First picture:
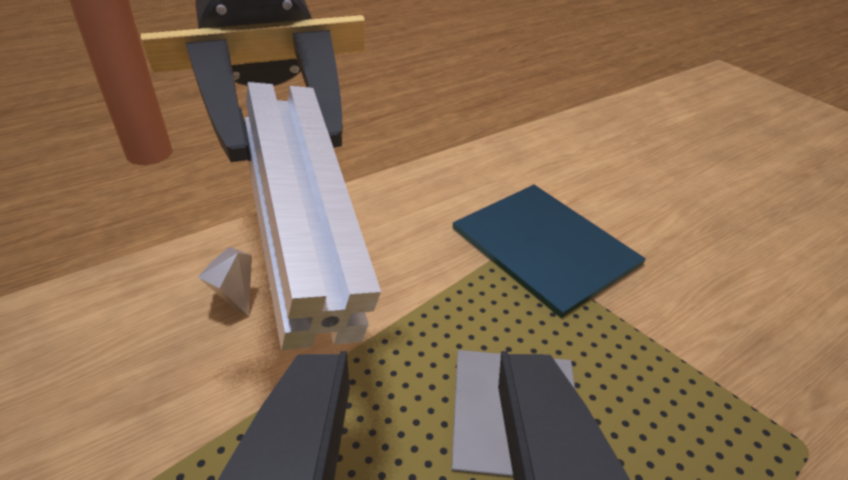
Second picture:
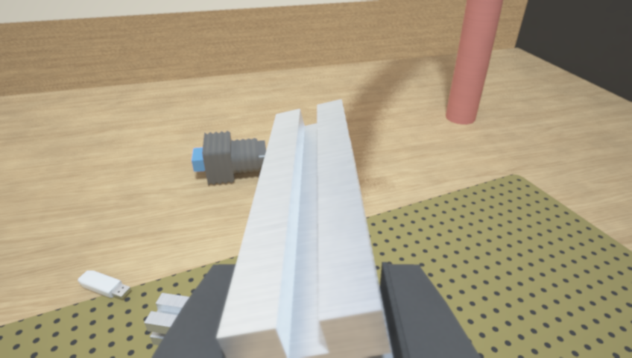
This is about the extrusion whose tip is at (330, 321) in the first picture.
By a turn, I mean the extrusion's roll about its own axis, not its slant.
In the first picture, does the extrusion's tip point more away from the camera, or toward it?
toward
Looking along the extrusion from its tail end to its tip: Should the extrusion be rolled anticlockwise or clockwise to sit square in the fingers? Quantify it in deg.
clockwise, 13 degrees
